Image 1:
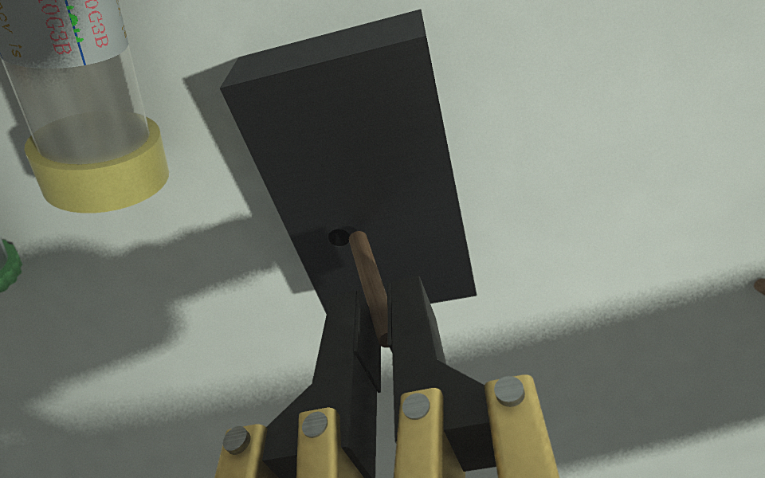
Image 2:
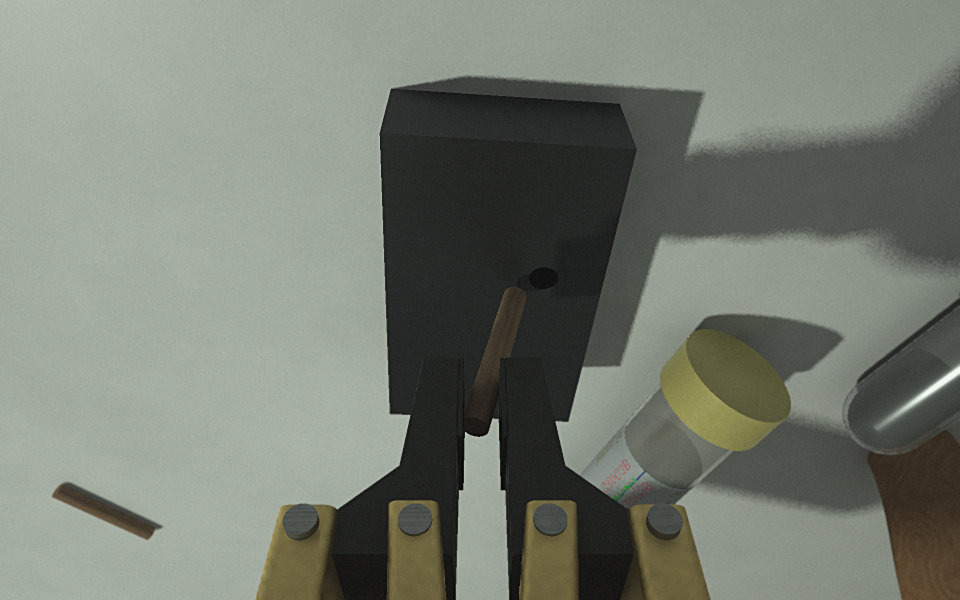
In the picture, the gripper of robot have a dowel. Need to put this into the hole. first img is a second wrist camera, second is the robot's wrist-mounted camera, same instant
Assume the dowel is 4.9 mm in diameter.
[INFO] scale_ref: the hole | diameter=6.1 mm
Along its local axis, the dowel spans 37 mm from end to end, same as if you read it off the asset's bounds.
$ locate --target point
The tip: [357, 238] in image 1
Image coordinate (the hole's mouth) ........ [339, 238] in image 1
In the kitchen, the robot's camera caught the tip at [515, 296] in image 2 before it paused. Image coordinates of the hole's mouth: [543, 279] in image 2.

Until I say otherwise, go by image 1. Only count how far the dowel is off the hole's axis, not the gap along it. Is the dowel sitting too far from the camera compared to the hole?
No
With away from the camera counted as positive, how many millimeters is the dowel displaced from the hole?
-4 mm
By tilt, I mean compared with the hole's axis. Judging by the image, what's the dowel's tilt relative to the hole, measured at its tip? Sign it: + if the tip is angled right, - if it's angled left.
-13°
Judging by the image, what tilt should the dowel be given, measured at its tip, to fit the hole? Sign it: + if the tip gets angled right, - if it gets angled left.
13°
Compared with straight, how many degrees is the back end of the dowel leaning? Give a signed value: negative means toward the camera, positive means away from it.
-4°
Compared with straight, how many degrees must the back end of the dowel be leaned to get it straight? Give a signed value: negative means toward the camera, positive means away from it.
+4°
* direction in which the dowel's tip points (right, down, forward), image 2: [0.23, -0.61, 0.76]
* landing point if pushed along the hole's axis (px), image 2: [514, 283]
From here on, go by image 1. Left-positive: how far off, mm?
-5 mm
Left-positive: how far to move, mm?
5 mm
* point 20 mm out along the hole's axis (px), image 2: [551, 344]
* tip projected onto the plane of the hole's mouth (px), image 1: [358, 229]
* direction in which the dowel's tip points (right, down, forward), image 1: [-0.22, -0.59, 0.78]
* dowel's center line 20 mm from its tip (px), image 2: [495, 360]
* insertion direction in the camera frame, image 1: [0.01, -0.63, 0.77]
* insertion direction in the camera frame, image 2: [0.00, -0.66, 0.75]
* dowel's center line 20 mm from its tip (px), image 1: [373, 288]
